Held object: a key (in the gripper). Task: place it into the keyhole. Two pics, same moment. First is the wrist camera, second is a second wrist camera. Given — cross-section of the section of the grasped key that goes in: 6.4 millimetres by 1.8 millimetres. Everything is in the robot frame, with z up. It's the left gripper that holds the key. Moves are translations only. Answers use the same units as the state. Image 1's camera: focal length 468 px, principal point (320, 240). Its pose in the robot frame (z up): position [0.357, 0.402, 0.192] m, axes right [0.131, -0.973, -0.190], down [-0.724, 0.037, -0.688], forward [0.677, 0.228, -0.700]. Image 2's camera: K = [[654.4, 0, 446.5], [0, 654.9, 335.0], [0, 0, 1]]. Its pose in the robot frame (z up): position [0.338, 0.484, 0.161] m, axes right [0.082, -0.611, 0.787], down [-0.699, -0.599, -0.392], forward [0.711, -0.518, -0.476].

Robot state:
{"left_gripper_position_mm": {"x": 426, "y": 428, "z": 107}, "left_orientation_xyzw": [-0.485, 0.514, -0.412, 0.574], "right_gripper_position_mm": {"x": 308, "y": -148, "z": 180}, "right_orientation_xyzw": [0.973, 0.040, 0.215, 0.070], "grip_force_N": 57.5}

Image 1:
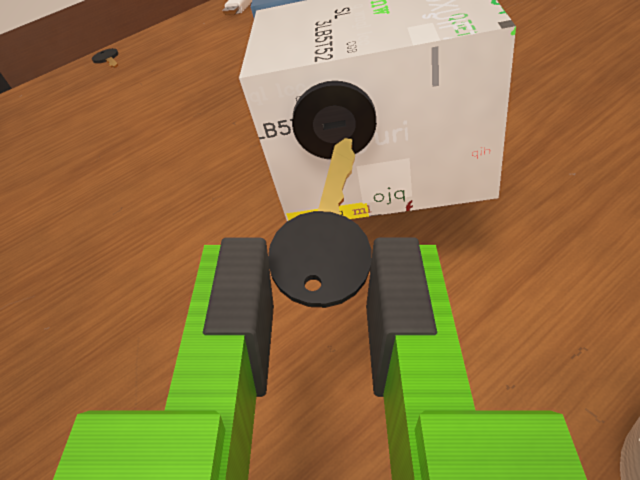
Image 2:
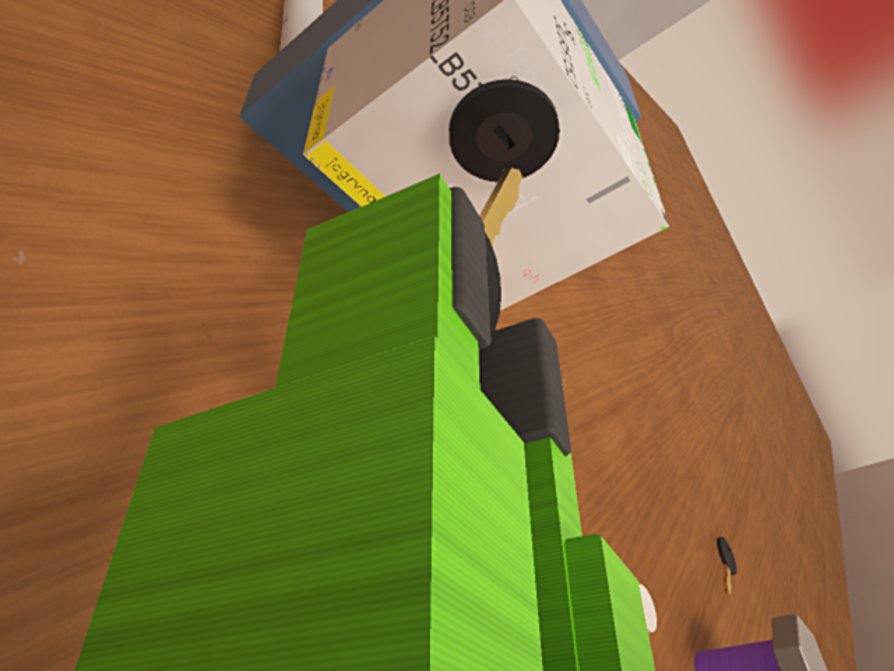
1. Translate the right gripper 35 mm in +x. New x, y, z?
{"x": 343, "y": -148, "z": 180}
